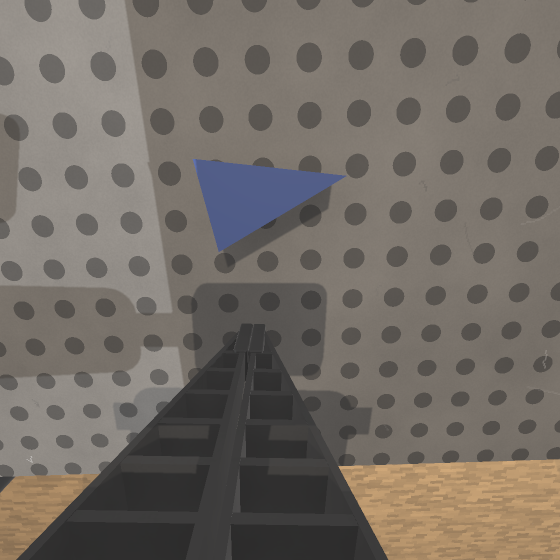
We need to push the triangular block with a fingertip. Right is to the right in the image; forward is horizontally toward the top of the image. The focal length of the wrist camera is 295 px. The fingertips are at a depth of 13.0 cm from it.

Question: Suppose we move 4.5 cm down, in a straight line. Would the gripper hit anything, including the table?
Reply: Yes.

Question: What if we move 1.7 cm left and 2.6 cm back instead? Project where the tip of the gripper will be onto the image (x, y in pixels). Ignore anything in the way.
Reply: (217, 388)
